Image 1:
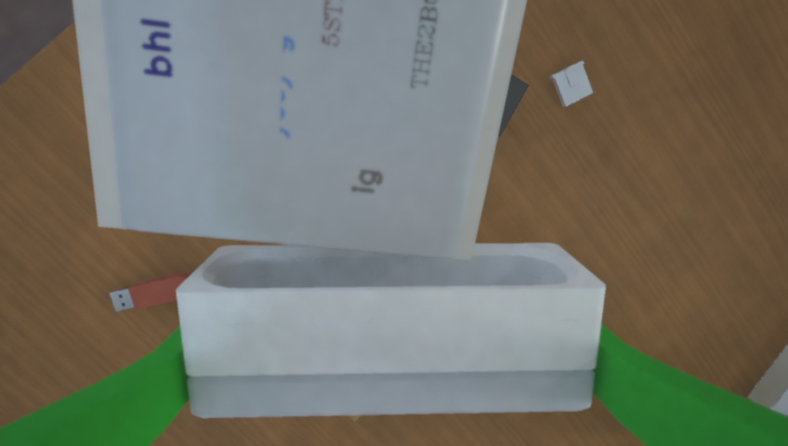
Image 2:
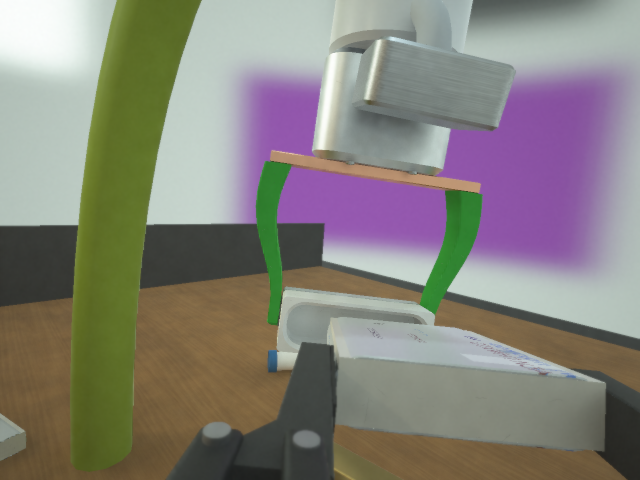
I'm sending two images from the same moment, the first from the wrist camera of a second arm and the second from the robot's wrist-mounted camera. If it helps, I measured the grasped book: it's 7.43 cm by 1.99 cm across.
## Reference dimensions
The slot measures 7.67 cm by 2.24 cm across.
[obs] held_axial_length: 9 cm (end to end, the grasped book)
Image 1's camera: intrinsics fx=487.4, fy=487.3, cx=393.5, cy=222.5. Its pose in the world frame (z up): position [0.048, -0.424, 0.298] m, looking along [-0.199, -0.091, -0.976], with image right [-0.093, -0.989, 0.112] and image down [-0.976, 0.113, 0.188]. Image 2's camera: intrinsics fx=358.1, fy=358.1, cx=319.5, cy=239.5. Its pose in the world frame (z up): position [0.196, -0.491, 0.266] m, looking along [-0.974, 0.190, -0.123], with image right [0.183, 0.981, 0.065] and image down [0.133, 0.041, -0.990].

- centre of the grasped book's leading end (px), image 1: (300,226)
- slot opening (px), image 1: (391,264)
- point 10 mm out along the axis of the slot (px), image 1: (392,220)
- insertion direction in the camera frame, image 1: [0.00, 0.97, 0.26]
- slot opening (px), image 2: (357,331)
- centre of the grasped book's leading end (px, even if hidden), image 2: (397,341)
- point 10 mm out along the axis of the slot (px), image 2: (361,338)
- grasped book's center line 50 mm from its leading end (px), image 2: (425,366)
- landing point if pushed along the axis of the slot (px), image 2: (392,336)
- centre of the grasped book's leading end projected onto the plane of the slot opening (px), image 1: (301,264)

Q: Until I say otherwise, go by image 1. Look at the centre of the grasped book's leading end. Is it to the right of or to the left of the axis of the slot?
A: left

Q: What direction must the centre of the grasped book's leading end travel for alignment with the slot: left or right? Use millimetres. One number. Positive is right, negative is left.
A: 19.8

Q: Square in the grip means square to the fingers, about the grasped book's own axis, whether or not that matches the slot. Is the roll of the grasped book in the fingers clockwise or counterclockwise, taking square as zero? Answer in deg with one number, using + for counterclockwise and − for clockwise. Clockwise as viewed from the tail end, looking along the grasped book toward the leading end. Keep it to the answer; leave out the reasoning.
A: 0

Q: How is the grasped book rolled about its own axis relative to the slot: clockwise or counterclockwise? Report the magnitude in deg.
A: counterclockwise, 2 degrees

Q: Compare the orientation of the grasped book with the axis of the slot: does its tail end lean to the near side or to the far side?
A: near side

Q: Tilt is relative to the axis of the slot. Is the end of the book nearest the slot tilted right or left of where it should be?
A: left

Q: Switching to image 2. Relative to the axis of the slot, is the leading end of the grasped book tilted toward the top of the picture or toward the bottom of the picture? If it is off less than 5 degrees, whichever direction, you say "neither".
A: down
